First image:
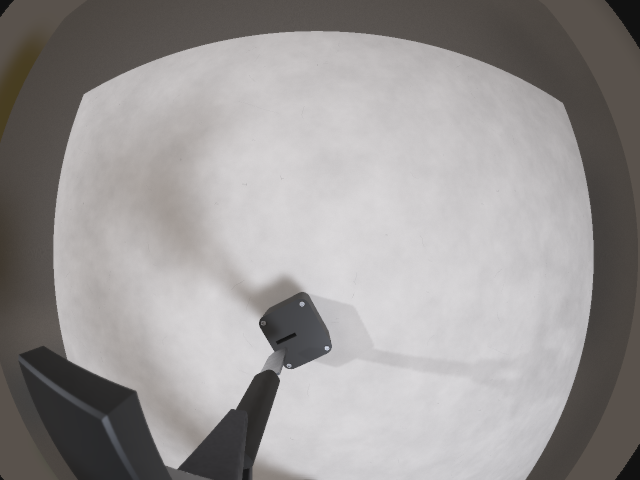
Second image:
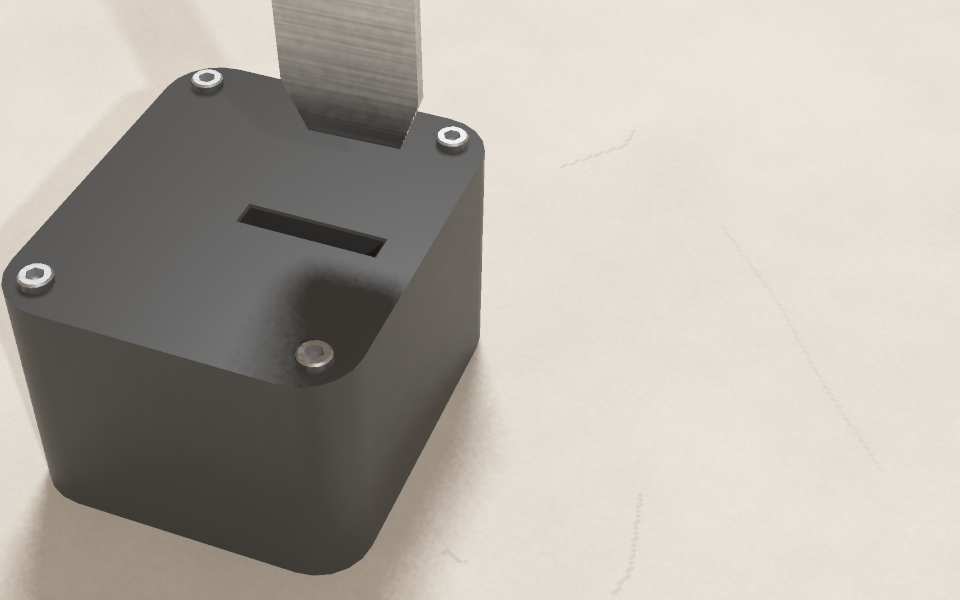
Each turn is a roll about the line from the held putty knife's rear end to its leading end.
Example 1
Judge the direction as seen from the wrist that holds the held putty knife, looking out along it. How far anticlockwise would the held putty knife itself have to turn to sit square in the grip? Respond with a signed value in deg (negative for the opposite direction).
-31

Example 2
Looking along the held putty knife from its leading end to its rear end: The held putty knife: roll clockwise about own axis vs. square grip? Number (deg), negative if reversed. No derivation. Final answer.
31

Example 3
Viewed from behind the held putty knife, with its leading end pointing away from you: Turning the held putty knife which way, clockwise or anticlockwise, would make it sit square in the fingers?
clockwise

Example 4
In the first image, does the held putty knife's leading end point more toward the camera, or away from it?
away

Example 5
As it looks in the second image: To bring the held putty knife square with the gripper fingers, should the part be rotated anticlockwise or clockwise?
clockwise
